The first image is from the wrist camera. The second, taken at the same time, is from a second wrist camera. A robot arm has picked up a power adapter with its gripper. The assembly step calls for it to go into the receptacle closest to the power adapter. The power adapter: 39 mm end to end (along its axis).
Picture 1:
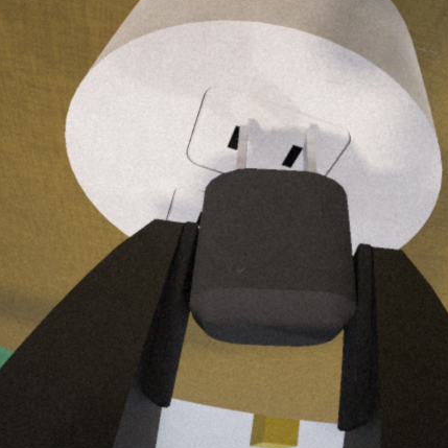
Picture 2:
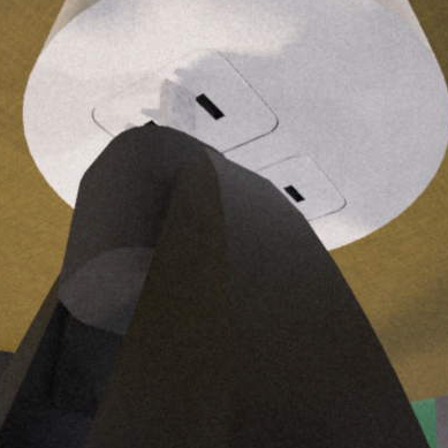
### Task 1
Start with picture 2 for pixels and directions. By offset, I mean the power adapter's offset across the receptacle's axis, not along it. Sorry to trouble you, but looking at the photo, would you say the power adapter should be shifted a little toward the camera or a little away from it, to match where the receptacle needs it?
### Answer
away
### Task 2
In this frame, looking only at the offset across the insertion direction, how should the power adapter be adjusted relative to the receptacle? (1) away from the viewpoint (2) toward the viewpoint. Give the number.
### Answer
1
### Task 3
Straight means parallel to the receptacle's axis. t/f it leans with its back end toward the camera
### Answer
true
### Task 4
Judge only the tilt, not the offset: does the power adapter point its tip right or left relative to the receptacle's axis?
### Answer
Left
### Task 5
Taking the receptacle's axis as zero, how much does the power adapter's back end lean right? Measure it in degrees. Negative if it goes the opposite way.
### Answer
3
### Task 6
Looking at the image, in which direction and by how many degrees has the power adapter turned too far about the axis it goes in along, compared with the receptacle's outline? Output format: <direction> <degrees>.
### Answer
counterclockwise 17
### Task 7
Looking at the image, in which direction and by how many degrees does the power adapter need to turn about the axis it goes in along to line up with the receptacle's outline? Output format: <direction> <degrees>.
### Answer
clockwise 17
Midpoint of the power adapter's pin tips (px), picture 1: (276, 136)
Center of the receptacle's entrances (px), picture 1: (264, 147)
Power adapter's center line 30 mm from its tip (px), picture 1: (273, 275)
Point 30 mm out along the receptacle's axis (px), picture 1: (243, 272)
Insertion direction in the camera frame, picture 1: [0.11, -0.75, 0.65]
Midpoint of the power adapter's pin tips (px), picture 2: (159, 109)
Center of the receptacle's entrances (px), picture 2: (183, 120)
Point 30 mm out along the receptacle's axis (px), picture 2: (166, 258)
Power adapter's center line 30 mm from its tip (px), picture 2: (147, 252)
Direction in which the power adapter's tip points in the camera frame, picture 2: [0.08, -0.72, 0.69]
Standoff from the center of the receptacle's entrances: 3.3 mm
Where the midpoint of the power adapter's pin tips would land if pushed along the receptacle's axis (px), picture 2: (161, 97)
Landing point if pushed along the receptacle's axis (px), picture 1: (277, 125)
